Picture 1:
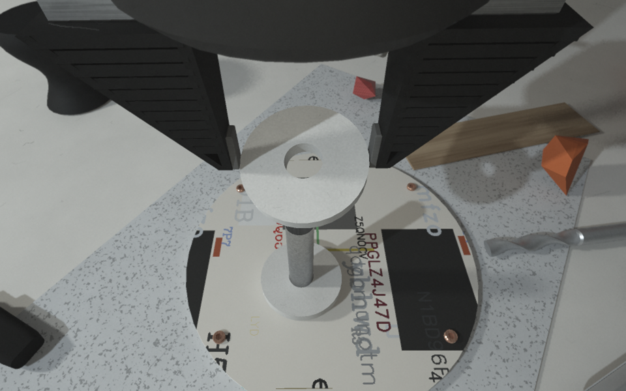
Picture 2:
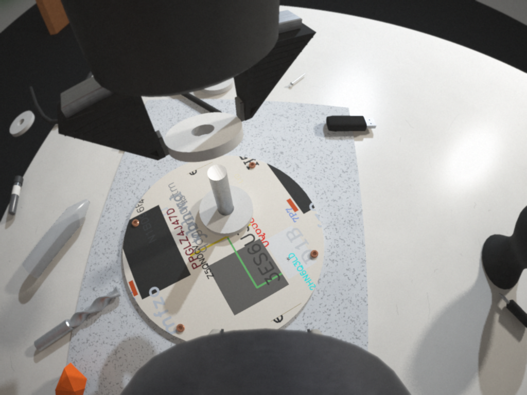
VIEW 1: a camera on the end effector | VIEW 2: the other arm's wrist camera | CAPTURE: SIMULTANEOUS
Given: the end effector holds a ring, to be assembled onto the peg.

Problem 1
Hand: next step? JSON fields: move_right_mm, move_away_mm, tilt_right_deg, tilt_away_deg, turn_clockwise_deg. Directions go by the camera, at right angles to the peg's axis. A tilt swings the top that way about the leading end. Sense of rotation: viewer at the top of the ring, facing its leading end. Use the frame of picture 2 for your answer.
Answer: {"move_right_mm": 2.5, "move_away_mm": 0.6, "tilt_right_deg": 0, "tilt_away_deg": -19, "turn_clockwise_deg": 0}
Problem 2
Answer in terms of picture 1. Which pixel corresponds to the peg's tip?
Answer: (299,222)
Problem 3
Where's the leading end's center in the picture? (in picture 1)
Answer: (305,168)
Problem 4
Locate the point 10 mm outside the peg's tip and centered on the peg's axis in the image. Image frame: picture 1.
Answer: (299,208)
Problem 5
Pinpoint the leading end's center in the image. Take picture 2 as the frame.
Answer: (205,139)
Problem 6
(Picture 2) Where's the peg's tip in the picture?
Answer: (217,172)
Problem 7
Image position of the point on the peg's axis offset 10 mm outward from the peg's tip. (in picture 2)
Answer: (214,163)
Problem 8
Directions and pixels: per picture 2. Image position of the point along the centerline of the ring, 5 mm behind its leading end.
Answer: (203,132)
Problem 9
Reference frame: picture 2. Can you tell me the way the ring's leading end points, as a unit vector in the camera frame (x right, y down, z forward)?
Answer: [0.08, 0.74, 0.66]
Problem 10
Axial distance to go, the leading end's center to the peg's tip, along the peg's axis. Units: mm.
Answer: 34 mm
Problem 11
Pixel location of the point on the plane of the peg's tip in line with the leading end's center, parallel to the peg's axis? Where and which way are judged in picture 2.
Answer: (213,173)
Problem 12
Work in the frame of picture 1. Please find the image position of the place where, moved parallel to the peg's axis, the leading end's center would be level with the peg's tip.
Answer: (305,222)
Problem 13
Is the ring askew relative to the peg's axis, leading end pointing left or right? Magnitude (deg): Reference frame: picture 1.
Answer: right, 5 deg
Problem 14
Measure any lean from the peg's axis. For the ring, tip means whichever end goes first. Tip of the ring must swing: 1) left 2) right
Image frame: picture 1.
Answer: 1
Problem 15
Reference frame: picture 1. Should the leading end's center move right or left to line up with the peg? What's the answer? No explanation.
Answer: left
